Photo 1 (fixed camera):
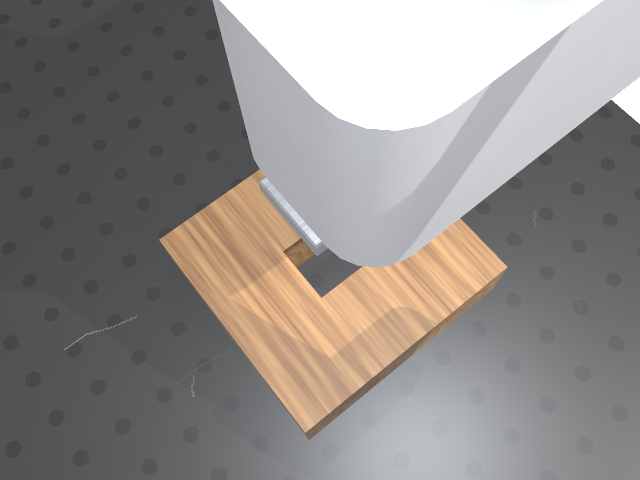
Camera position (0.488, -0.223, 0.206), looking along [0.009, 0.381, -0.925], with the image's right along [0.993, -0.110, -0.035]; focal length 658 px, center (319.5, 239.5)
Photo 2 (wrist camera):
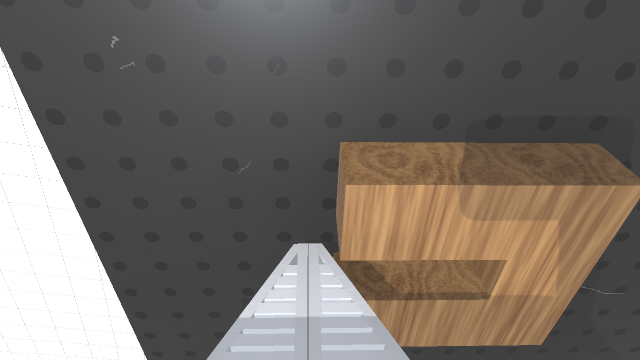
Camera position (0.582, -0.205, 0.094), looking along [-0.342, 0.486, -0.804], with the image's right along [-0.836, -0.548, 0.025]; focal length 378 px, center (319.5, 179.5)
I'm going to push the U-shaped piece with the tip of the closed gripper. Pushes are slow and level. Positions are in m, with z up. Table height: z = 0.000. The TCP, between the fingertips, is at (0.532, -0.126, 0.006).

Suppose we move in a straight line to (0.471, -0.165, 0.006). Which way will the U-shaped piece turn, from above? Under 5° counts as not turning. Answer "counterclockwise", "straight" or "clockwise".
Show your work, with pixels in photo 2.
The push goes from (308, 248) to (524, 246).
In photo 2, it goes mostly right.
The center of mass is at (460, 255). Projected to the push's height, it's at (456, 246).
The push's line passes through the center of mass.
Pushing right, through the center of mass, slides it with almost no turn.
Answer: straight

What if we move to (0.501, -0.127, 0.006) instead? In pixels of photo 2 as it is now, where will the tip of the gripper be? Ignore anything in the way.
(382, 279)
